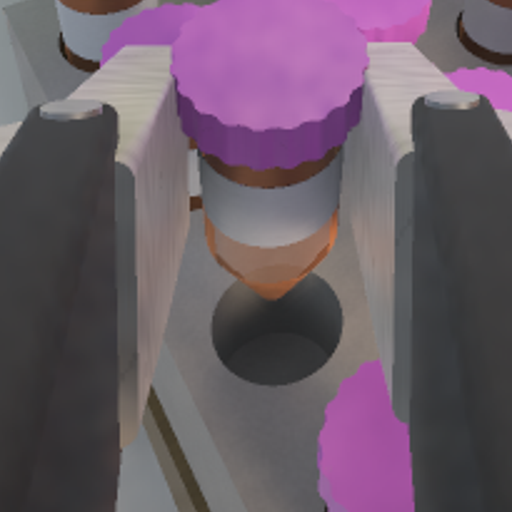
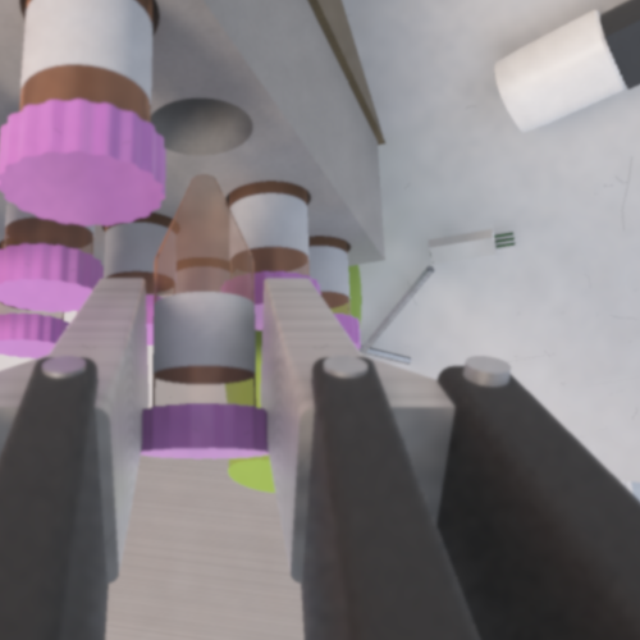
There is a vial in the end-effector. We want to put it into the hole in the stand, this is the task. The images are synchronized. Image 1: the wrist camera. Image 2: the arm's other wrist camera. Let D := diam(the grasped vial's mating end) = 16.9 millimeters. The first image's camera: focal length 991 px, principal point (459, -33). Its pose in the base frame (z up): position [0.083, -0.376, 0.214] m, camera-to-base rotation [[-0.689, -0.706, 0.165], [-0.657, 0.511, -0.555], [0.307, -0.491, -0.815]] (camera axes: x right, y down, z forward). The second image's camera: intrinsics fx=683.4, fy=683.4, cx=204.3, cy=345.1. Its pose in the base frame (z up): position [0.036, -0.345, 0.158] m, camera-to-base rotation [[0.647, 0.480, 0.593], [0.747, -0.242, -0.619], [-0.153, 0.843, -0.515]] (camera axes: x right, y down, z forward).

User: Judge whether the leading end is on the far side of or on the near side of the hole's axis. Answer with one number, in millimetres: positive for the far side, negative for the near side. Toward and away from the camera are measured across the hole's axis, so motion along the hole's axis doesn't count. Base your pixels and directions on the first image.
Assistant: 0.3
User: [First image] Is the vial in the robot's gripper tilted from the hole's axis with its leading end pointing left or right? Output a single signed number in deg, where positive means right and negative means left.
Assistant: 0
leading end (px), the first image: (272, 286)
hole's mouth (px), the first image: (277, 322)
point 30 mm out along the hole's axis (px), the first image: (278, 203)
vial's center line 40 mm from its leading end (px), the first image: (271, 100)
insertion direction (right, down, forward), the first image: [-0.12, 0.74, 0.66]
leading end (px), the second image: (204, 179)
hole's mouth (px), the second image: (199, 128)
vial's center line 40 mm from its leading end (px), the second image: (204, 405)
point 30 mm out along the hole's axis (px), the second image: (199, 288)
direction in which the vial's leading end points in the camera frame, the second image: [0.00, -0.97, 0.23]
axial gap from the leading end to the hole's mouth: 9.8 mm
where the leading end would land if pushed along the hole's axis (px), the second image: (204, 129)
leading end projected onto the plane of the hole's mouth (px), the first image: (272, 321)
